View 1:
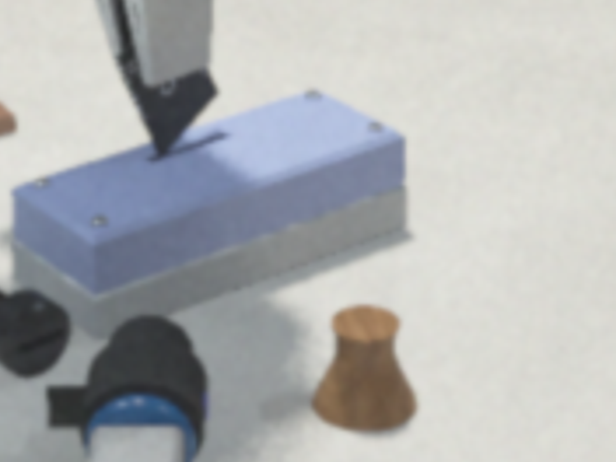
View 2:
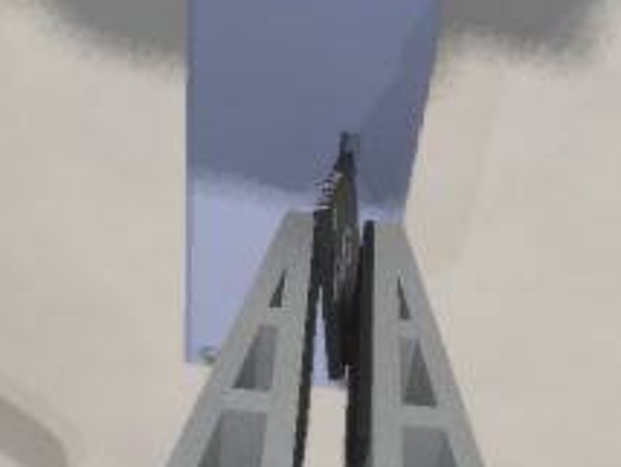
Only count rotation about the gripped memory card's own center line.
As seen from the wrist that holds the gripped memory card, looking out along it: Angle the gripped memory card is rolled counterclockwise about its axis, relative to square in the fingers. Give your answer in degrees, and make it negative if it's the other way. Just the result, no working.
11
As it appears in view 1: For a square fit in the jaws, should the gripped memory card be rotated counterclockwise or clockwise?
Clockwise
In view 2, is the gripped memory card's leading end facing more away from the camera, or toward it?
Away
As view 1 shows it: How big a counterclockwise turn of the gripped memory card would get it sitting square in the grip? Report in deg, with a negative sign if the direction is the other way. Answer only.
-11
